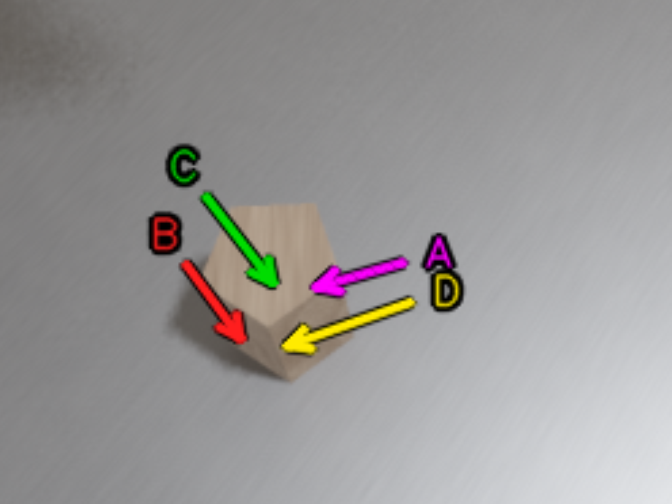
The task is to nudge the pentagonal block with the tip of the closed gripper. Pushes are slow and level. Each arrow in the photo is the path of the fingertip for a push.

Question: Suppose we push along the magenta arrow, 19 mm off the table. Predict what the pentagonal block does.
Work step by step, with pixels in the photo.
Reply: The push goes from (402, 262) to (317, 287).
In the photo, it goes mostly left.
The center of mass is at (282, 291). Projected to the push's height, it's at (284, 296).
The push's line passes through the center of mass.
Pushing left, through the center of mass, slides it with almost no turn.
Answer: It slides along with almost no turn.
